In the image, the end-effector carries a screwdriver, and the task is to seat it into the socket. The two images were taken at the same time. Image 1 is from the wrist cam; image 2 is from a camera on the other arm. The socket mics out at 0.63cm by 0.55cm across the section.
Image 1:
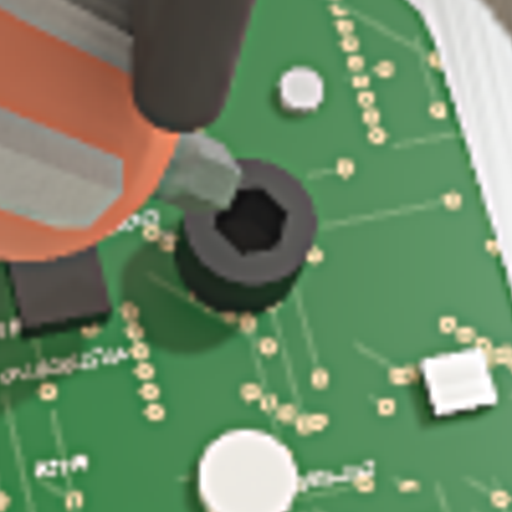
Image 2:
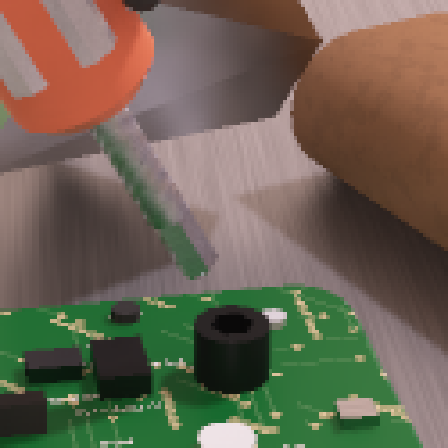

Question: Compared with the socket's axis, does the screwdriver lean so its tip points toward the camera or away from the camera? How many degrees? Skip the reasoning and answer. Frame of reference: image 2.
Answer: Away, 12°
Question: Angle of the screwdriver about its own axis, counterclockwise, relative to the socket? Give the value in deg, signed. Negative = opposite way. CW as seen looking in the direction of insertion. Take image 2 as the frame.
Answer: -11
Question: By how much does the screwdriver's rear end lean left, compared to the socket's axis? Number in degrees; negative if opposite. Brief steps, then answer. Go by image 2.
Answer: Tip at [200, 266]
30 mm back along its center line: [100, 106]
If it were straight, that would be at [201, 65]
The difference has a component of 99.6 px left
At about 7.55 px/mm, that's 99.6 / 7.55 = 13.2 mm
Its rear end leans asin(13.2 / 30) = 26° that way, so its tip points right
=> +26
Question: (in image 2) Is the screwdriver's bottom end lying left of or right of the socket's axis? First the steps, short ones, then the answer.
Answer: Tip at [200, 266], socket at [232, 323]
Gap along the axis ≈ 9.0 mm
Pushed straight in, it lands at [200, 323]
Its miss has a component of 31.7 px left
Scale that way ≈ 7.15 px/mm
Offset = 31.7 / 7.15 = 4.4 mm
=> Left
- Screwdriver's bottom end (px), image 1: [208, 179]
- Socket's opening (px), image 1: [250, 220]
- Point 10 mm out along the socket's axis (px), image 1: [267, 174]
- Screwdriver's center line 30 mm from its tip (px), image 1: [61, 114]
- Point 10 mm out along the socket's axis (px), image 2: [232, 259]
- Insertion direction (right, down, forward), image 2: [-0.01, 0.94, 0.33]
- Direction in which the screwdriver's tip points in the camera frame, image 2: [0.42, 0.77, 0.48]
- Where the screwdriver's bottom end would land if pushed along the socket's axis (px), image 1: [195, 221]
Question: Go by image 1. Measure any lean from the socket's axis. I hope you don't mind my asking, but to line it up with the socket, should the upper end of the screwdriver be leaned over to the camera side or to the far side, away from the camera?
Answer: Far side
